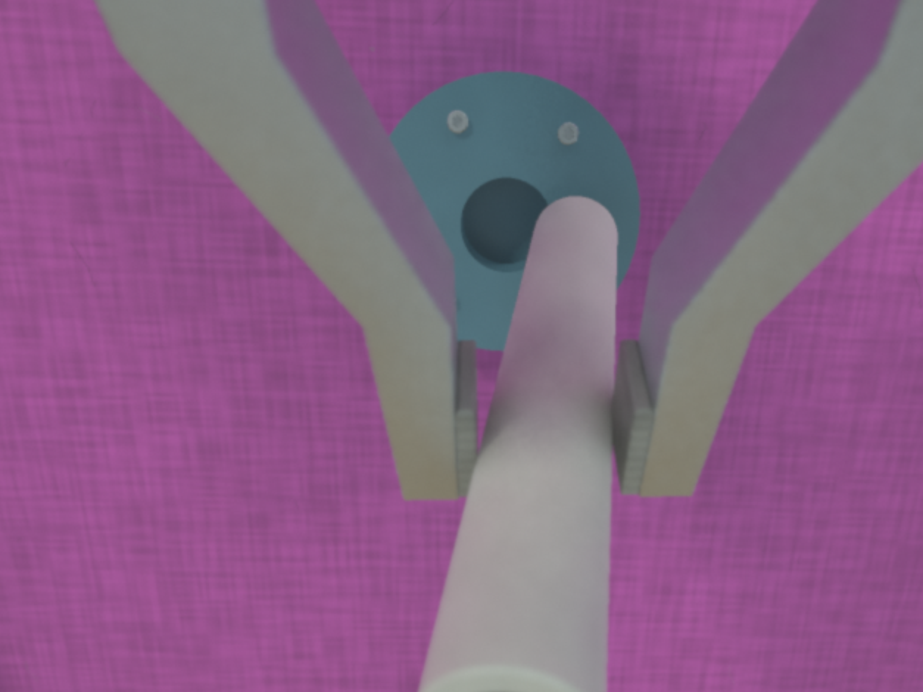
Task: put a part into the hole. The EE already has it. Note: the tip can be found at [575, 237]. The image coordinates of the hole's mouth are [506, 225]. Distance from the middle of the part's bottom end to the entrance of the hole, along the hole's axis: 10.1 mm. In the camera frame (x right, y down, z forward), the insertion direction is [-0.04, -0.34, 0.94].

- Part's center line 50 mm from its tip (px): [559, 356]
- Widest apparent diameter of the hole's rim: 95 px
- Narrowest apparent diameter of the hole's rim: 92 px
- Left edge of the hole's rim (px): [460, 226]
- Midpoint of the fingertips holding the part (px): [546, 458]
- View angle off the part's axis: 22°
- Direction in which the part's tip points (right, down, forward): [0.10, -0.58, 0.81]
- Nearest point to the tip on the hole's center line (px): [507, 230]
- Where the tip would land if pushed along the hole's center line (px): [571, 231]
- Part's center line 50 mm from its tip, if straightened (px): [605, 276]
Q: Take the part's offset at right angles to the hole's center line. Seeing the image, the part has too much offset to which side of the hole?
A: The right
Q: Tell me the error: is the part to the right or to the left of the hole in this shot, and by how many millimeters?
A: To the right, 14.4 millimeters
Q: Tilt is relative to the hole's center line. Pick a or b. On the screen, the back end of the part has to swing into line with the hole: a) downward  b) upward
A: b
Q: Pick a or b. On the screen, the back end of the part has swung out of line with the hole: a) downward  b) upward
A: a
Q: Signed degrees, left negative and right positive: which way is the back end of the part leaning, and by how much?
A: -8°
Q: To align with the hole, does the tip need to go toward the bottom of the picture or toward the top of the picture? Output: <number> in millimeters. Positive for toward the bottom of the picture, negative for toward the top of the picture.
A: -1.4
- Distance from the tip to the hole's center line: 14.5 mm
